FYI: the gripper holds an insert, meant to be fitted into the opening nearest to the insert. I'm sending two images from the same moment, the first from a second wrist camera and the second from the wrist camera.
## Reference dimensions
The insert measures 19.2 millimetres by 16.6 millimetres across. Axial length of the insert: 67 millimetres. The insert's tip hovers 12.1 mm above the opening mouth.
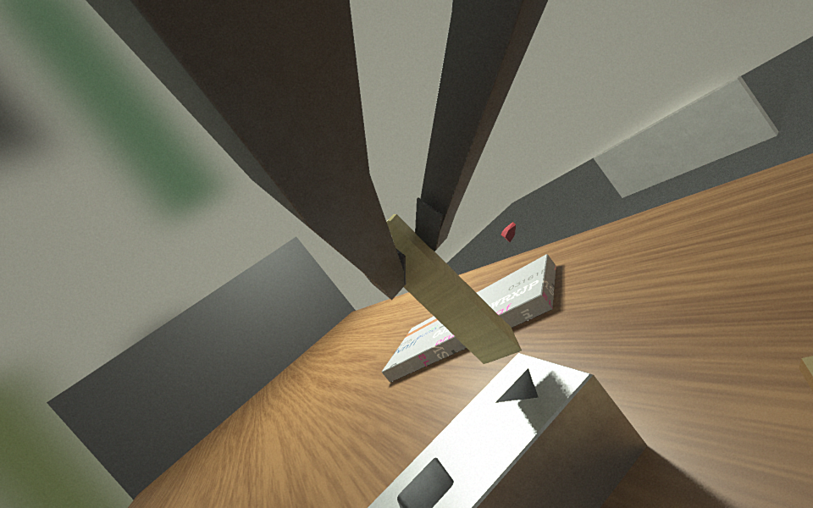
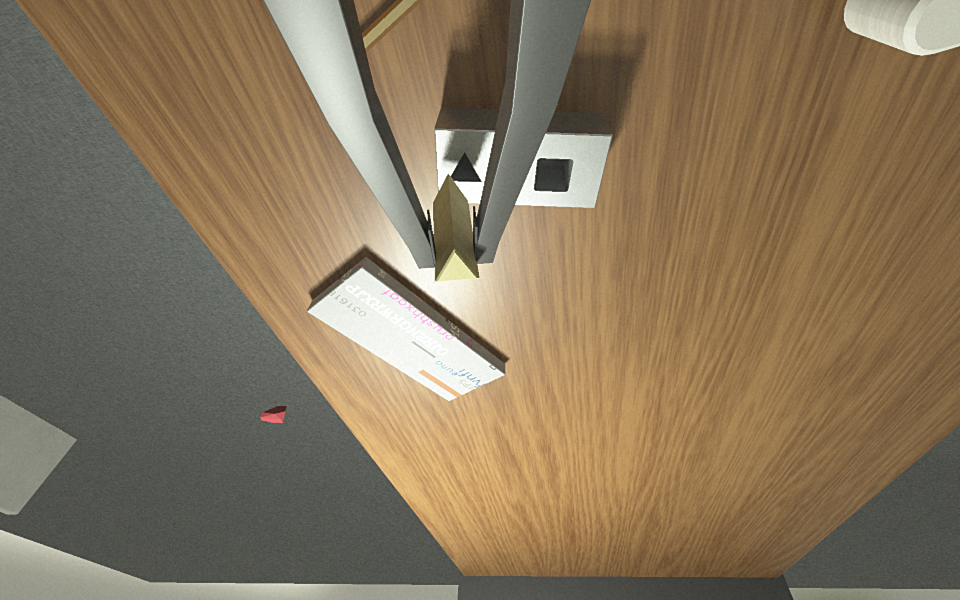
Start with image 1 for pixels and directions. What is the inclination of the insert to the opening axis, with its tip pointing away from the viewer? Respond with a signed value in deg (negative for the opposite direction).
+3.0
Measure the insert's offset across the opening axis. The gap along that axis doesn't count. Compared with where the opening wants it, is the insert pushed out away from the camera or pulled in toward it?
Pushed out
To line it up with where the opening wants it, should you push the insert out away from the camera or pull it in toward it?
Pull in
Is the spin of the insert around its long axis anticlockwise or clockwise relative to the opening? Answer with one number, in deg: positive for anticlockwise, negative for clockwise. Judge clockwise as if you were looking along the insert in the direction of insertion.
+2.5
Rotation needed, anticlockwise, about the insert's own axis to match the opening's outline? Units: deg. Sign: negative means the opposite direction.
-2.5
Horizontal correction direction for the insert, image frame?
left
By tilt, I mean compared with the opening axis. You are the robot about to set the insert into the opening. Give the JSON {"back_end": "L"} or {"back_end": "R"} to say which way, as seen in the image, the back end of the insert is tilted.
{"back_end": "L"}
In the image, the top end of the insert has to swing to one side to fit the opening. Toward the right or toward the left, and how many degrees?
Toward the right, 7.4°
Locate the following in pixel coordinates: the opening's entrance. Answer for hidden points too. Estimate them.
[519, 388]
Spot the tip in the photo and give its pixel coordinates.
[506, 348]
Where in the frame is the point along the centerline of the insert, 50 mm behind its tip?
[415, 258]
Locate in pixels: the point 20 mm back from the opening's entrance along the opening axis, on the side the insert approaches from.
[487, 347]
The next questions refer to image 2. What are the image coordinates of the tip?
[449, 191]
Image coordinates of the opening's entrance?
[464, 172]
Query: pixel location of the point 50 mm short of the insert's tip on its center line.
[454, 246]
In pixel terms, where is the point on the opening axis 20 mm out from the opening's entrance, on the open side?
[462, 190]
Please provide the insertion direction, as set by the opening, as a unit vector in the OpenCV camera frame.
[0.04, -0.69, 0.72]
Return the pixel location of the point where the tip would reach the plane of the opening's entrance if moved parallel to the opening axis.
[451, 180]
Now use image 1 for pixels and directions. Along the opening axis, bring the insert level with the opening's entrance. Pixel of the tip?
[525, 372]
